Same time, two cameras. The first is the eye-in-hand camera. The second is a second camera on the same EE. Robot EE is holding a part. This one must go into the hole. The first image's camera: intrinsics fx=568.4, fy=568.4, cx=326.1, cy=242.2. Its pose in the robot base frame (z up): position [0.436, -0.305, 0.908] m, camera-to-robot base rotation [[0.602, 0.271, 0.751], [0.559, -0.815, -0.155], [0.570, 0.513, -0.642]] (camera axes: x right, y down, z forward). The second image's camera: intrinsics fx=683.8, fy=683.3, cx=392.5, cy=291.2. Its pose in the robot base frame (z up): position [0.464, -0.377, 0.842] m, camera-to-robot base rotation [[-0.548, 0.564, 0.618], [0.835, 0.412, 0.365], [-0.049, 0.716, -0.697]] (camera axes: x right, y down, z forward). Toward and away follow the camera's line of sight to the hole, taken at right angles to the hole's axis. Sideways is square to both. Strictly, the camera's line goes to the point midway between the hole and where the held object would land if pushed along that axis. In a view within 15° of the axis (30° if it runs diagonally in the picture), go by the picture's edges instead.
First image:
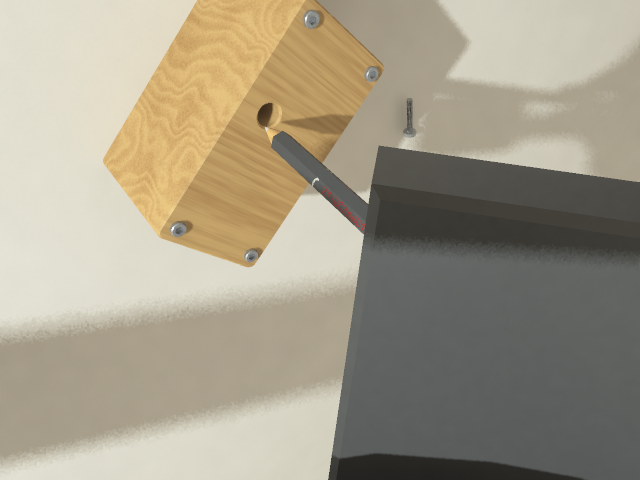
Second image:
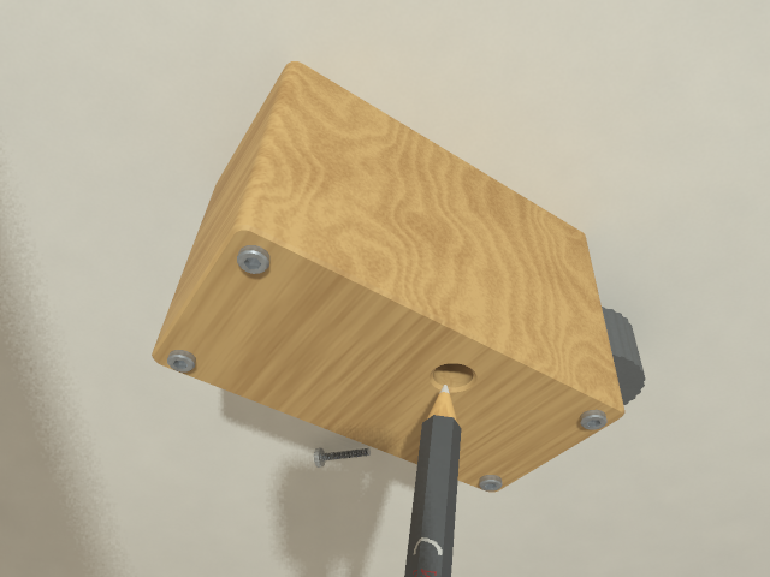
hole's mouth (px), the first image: (269, 115)
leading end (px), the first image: (266, 127)
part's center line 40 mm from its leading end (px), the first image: (339, 194)
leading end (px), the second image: (445, 385)
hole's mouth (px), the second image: (453, 378)
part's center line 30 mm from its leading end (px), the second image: (431, 537)
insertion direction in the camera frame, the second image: [0.05, -0.72, 0.70]
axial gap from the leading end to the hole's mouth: 4.8 mm
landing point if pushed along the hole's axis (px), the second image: (445, 365)
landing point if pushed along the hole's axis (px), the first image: (258, 122)
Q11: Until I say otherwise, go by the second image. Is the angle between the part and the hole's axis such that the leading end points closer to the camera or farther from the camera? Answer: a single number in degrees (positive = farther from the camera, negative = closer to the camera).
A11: 0
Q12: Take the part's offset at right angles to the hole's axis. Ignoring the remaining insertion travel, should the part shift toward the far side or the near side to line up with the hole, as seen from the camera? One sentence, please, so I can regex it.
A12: It should shift toward the far side.
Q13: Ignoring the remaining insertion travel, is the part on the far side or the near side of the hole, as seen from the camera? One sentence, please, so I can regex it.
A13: It is on the near side.
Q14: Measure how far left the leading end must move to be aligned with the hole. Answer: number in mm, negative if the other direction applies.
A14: -1.5
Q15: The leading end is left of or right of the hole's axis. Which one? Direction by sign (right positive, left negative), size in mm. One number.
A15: -1.5
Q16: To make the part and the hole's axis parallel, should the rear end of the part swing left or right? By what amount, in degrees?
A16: right, 5°
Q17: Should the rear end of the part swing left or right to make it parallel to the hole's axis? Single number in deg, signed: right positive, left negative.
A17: 5
